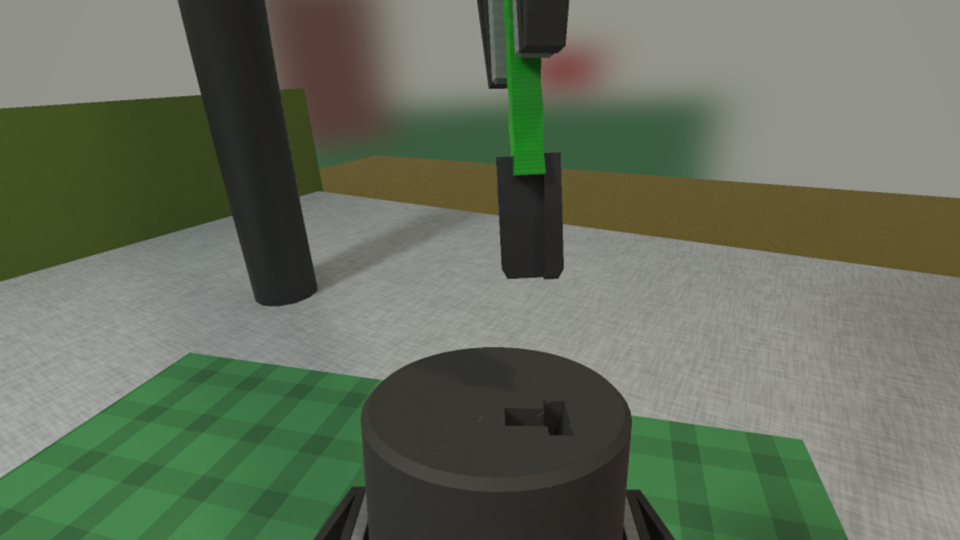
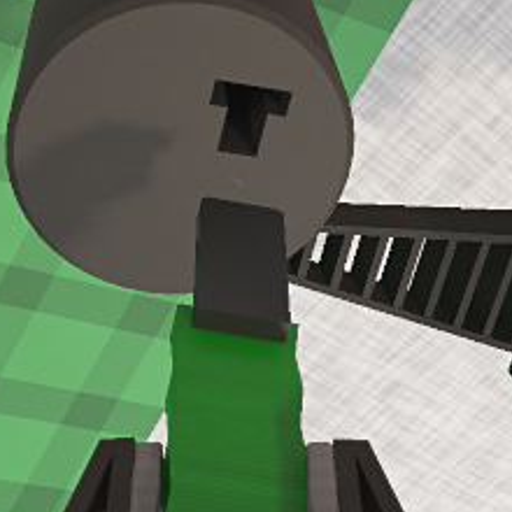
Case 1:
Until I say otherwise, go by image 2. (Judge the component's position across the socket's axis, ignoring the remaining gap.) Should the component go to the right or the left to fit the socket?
It should go to the right.
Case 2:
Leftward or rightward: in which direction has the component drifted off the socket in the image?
Leftward
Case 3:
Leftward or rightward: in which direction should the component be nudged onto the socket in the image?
Rightward
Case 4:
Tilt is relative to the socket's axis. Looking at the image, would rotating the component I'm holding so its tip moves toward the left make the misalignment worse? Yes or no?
No
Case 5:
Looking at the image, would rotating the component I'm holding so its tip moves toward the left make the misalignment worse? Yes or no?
No
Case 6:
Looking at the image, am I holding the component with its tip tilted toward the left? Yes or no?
No
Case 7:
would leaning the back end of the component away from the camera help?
no
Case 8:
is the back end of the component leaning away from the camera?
yes
